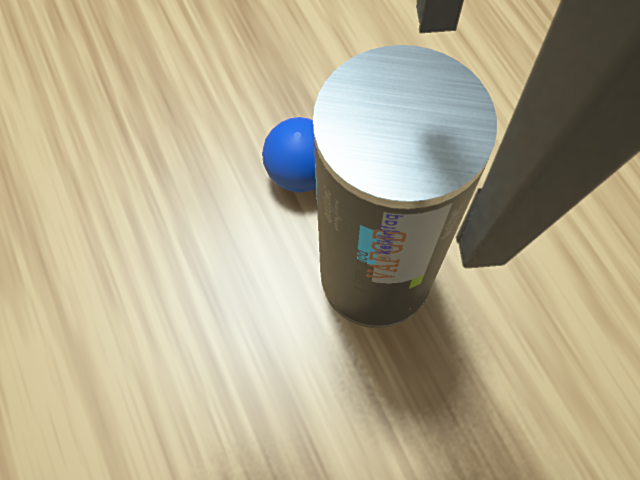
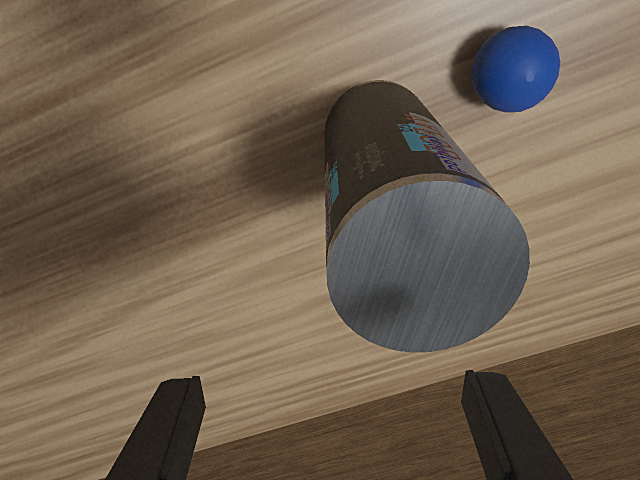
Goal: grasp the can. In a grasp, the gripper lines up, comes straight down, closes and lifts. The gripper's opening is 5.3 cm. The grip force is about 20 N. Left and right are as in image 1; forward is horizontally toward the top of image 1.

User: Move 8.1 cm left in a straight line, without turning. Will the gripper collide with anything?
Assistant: No.
